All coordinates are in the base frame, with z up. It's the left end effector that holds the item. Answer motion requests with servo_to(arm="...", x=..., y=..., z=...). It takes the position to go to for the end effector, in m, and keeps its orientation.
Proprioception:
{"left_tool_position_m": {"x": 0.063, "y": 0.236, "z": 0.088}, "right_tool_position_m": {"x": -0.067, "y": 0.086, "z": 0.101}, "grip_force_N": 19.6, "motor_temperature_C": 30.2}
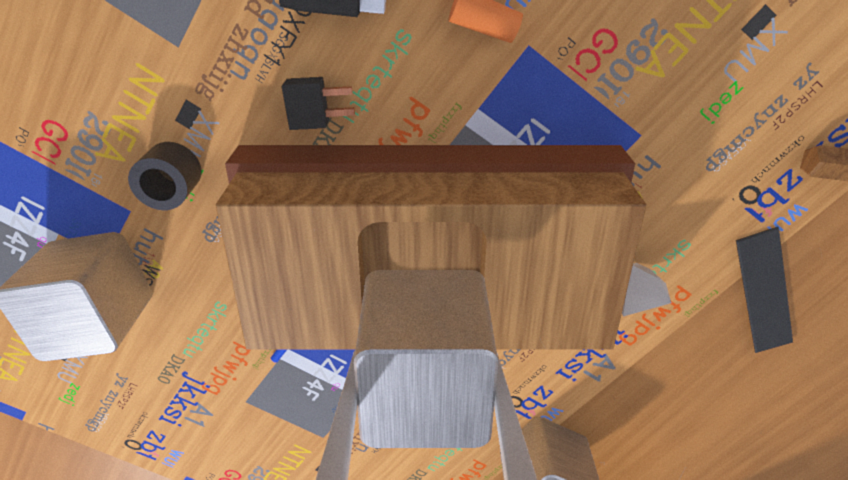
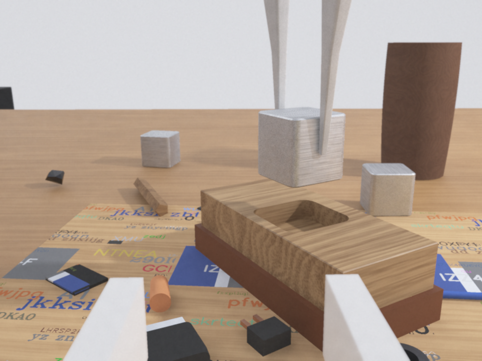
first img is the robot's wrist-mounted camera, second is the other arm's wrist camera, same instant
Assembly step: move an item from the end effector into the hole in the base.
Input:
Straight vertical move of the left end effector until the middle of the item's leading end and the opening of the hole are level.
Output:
servo_to(arm="left", x=0.063, y=0.236, z=0.064)
